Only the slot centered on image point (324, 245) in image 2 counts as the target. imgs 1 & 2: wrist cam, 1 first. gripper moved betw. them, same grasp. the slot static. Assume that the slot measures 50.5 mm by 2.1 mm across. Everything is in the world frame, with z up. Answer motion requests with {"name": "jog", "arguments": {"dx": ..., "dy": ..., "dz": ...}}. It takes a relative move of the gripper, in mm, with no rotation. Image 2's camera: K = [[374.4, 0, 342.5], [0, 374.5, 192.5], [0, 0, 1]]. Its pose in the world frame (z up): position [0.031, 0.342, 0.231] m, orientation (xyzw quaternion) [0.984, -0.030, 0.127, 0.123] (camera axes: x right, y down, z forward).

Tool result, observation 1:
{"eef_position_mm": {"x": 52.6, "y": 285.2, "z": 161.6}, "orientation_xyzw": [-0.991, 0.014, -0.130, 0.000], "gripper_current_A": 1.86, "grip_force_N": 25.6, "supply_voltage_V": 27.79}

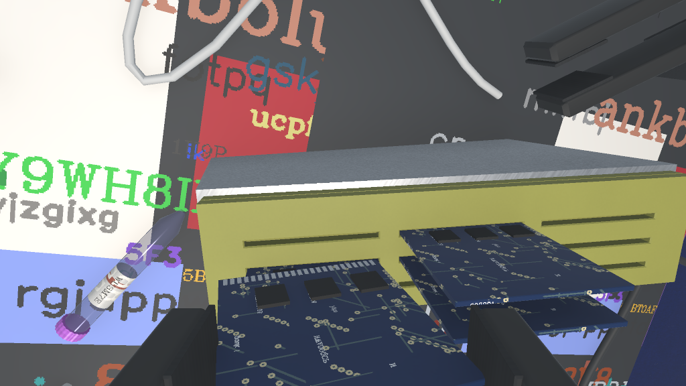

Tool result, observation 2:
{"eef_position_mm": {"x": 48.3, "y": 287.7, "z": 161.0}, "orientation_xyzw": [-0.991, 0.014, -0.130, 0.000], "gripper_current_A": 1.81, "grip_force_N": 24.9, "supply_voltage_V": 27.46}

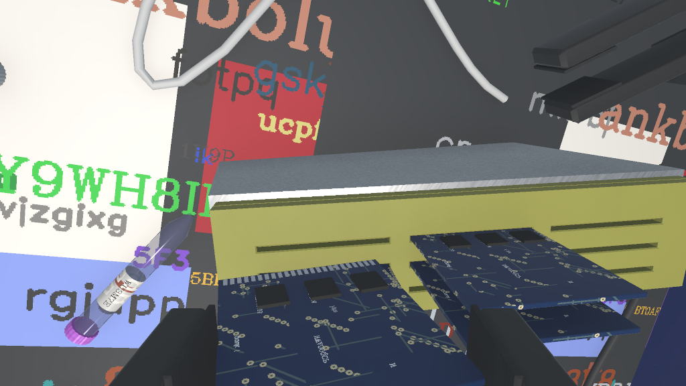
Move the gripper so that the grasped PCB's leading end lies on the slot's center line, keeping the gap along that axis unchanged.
{"name": "jog", "arguments": {"dx": 8.8, "dy": -1.1, "dz": 1.2}}
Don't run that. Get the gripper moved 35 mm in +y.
{"name": "jog", "arguments": {"dx": 0.0, "dy": 35.0, "dz": 0.0}}
